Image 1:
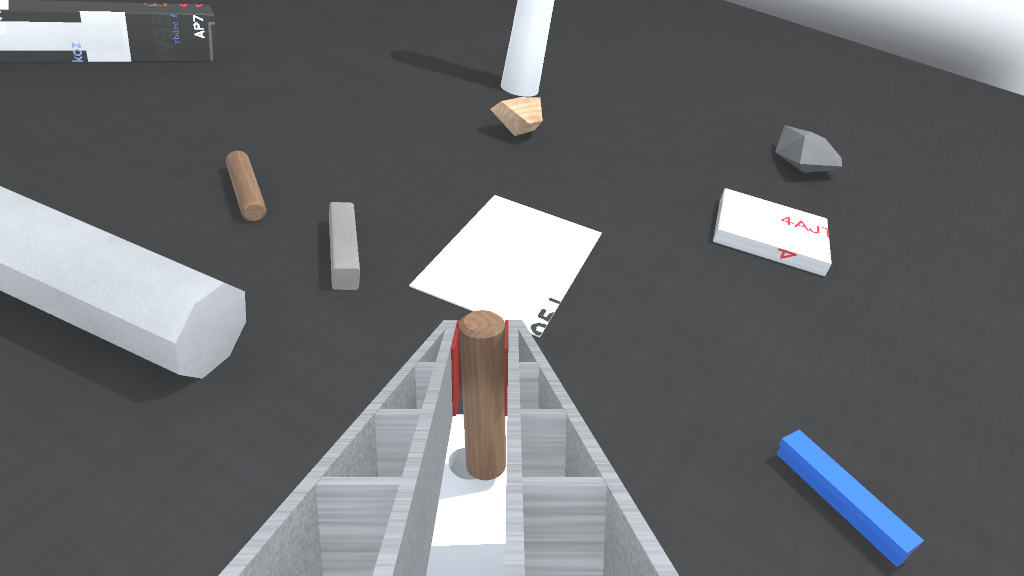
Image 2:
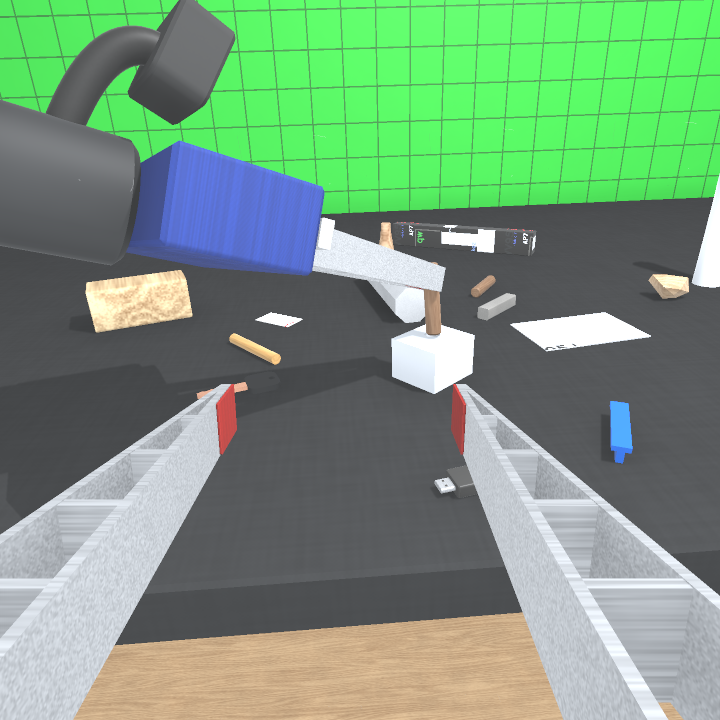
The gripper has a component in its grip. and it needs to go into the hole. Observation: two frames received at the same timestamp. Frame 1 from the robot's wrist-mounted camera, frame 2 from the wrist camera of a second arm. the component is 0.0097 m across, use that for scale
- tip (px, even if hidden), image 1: (486, 468)
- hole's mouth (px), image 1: (468, 463)
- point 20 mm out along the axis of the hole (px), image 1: (480, 407)
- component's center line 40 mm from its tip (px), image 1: (482, 337)
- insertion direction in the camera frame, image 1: [-0.17, 0.79, 0.58]
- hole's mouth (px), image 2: (432, 334)
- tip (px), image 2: (434, 334)
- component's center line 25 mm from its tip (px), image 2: (431, 294)
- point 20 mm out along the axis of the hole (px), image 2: (433, 304)
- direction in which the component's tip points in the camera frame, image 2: [0.09, 0.96, 0.26]
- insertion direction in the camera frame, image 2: [0.03, 0.91, 0.42]
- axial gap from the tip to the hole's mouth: 2.1 mm
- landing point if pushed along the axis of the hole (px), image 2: (433, 337)
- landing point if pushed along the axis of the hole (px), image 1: (484, 473)
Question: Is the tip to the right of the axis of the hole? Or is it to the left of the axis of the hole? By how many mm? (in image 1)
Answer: right, 4.5 mm
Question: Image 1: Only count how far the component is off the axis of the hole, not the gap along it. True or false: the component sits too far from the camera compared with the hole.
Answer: False
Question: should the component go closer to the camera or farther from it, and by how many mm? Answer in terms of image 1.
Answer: farther from the camera, 2.0 mm
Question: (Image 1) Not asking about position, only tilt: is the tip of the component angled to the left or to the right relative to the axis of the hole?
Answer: right
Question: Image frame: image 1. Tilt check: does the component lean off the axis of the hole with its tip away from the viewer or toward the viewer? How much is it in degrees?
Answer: toward, 2°
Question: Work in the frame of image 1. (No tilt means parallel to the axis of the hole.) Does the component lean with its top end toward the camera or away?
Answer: away
